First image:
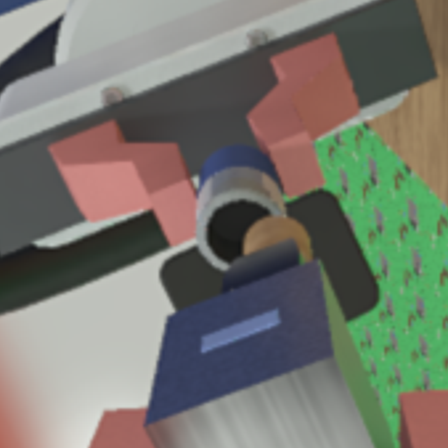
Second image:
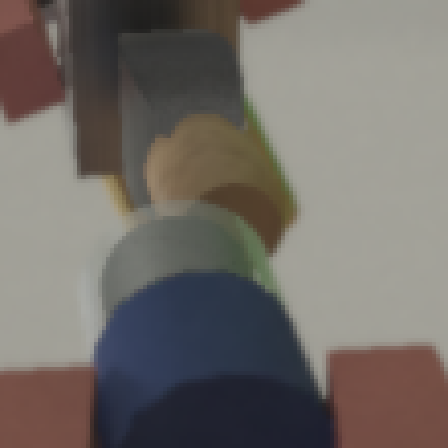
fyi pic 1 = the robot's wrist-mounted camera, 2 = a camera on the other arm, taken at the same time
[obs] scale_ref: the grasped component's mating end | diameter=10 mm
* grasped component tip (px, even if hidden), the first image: x=277, y=242
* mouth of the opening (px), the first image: x=242, y=233
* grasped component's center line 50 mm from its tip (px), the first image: x=285, y=413
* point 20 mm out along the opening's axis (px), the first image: x=245, y=288
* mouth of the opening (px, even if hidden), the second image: x=175, y=282
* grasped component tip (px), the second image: x=231, y=231
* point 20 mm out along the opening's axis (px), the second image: x=146, y=173
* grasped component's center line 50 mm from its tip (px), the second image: x=146, y=44
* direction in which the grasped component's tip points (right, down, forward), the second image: [0.25, 0.34, -0.91]
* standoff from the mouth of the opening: 3.4 mm
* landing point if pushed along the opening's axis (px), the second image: x=238, y=252
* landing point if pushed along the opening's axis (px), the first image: x=275, y=234
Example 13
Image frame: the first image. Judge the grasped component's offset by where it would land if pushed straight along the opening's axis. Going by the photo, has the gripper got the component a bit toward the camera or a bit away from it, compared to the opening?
A bit away from the camera, 0.6 mm.
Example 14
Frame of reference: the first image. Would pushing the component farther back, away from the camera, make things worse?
Yes
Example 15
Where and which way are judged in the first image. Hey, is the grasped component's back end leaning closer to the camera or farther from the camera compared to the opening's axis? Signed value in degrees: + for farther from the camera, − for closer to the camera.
-2
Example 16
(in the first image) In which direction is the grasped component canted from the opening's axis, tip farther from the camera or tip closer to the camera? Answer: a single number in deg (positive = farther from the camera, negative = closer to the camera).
2
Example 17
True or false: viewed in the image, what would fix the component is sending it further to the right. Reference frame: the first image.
False
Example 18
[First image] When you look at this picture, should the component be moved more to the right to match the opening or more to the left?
left
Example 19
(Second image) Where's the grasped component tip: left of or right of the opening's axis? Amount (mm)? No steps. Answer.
right, 5.2 mm
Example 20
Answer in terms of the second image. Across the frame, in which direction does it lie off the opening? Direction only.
right
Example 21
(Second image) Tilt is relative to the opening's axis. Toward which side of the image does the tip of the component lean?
Right
